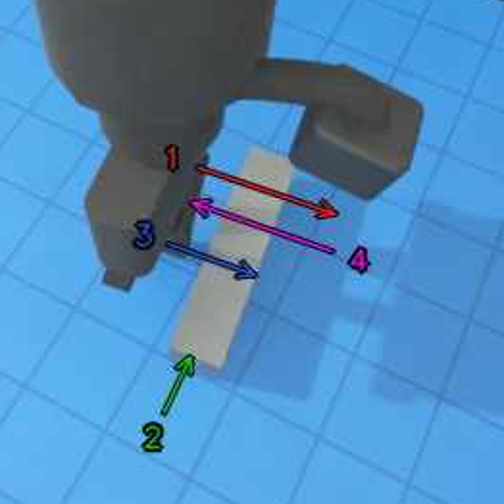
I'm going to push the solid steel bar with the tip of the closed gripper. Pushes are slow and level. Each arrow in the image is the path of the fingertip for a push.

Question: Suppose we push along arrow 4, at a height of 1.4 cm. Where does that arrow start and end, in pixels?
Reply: From (332, 251) to (193, 203)

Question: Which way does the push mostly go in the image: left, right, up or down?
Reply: left

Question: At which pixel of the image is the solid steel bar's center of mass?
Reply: (235, 258)

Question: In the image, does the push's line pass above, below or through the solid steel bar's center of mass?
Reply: Above it

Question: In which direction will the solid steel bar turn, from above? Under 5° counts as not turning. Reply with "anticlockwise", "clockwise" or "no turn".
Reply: anticlockwise
